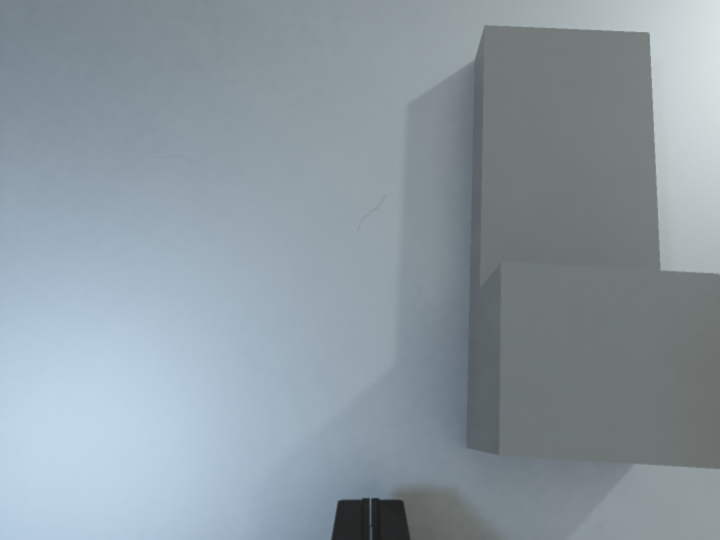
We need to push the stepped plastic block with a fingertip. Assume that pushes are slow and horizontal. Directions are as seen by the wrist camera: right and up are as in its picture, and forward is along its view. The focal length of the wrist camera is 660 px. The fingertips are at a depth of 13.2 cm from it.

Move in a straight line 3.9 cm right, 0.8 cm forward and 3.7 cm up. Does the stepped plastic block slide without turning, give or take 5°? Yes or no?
No
